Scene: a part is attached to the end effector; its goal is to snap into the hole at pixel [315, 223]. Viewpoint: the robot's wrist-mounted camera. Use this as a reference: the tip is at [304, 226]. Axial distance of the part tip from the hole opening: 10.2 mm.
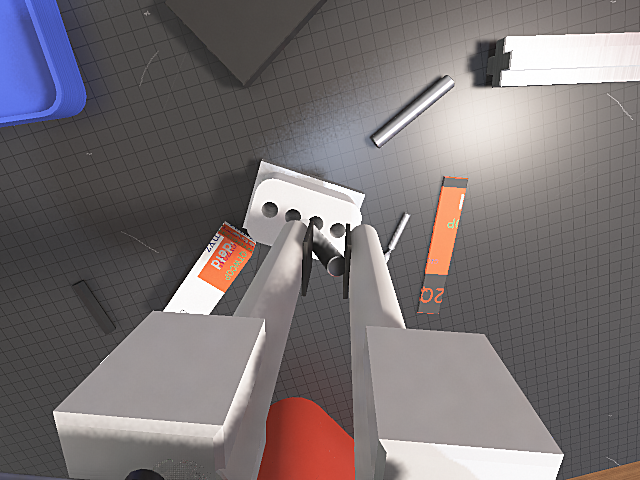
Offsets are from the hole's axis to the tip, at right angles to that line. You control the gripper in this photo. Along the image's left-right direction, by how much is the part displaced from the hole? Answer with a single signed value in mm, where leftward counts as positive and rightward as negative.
+6.2 mm
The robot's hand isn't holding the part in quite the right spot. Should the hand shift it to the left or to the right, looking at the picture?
It should shift it to the right.
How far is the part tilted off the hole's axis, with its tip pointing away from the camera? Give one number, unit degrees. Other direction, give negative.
-1
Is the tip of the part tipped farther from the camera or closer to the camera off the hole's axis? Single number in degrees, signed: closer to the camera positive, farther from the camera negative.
1
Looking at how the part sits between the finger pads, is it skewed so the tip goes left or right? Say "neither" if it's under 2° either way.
Left
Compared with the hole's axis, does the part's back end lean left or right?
Right
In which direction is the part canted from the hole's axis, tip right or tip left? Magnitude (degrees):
Left, 12°
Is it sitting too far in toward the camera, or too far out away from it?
Too far in toward the camera
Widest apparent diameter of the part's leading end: 15 px
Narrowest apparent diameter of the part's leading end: 14 px
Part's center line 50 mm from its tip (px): [332, 260]
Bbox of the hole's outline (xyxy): [307, 216, 323, 231]
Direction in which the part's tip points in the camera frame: [-0.27, -0.31, 0.91]
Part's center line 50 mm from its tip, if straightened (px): [306, 262]
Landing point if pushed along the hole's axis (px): [304, 221]
